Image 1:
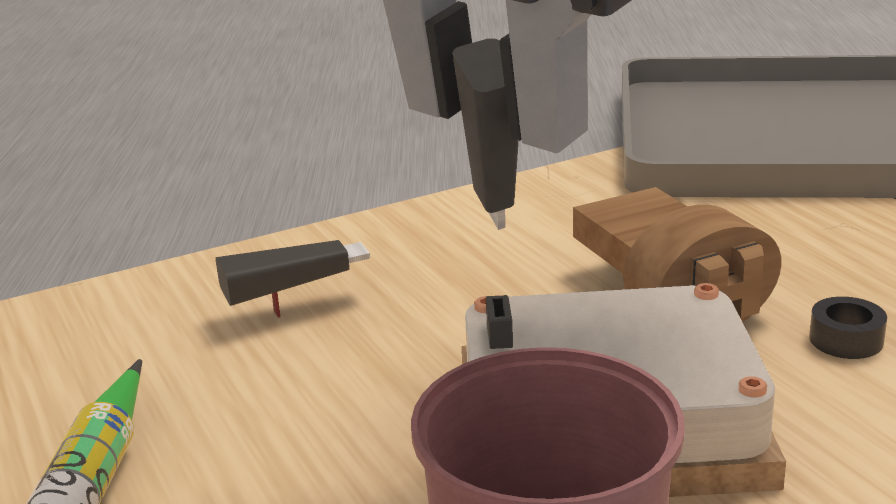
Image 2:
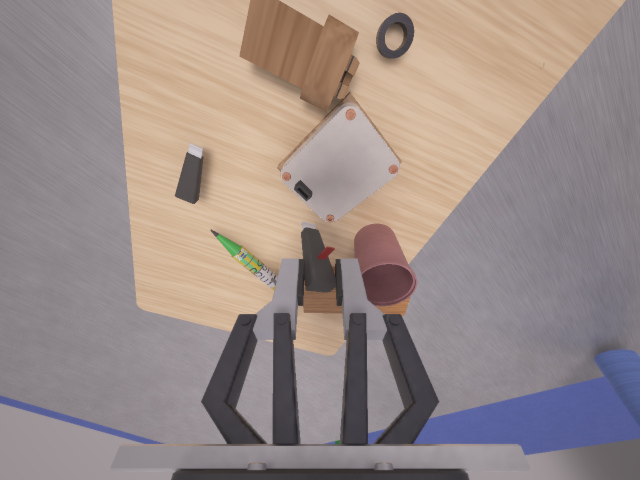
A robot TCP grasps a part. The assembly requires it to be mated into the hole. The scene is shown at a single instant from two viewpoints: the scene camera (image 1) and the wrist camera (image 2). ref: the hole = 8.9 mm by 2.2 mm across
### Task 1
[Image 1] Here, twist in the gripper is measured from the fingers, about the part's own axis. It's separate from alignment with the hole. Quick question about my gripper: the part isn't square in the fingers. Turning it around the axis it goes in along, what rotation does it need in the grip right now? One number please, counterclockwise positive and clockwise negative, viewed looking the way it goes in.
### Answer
31°
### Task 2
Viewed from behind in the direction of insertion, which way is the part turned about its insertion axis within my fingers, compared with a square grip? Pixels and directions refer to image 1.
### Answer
Clockwise
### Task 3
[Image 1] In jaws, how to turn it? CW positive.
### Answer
-31°
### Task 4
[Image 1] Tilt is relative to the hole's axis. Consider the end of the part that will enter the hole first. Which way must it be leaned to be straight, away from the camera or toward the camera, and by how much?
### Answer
Toward the camera, 21°
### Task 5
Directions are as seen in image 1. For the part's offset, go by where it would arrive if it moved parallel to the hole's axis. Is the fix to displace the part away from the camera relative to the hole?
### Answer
Yes
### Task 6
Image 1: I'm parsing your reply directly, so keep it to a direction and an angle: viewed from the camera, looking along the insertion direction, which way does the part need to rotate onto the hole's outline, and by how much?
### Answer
clockwise 17°
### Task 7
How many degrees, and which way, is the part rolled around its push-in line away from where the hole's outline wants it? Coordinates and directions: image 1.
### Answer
17° counterclockwise.
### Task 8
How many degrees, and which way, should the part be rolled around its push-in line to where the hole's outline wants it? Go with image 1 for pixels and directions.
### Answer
17° clockwise.
